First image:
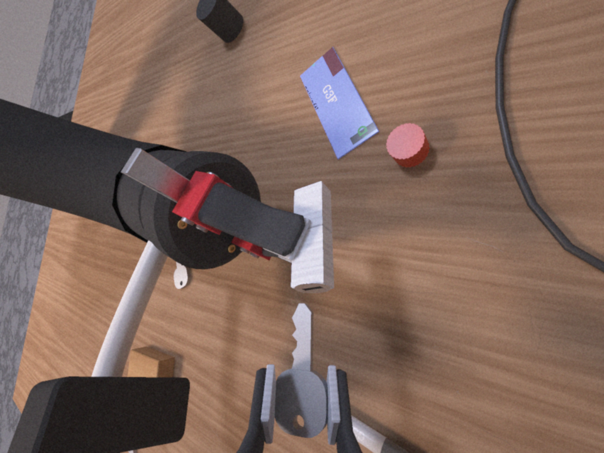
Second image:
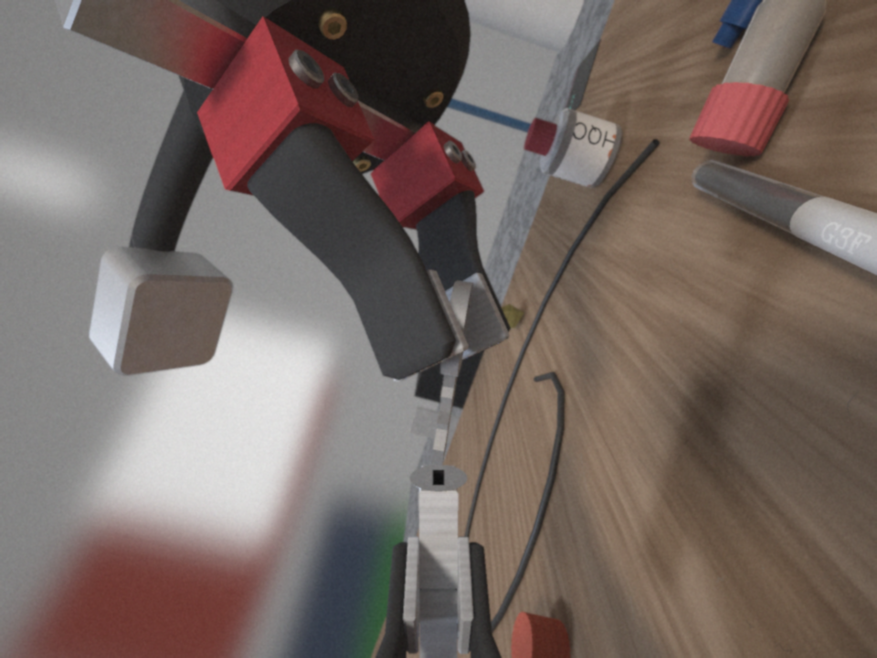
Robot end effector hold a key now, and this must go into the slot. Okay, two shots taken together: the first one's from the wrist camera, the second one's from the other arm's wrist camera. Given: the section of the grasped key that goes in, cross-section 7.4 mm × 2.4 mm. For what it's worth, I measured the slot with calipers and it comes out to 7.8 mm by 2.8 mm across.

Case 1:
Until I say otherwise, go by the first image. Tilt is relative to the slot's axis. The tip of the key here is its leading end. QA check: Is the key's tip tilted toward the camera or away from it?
The tip is tilted 9° toward the camera.
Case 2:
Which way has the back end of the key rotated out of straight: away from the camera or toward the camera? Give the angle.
Away from the camera, 9°
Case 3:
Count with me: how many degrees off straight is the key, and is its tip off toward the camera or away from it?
9 degrees, toward the camera.
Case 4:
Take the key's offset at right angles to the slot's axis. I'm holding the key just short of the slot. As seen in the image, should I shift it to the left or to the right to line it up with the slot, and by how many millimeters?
To the right, 3.5 mm
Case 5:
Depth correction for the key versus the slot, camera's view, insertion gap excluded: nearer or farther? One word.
nearer
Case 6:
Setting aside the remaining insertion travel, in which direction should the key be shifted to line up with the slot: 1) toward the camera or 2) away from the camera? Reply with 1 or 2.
1
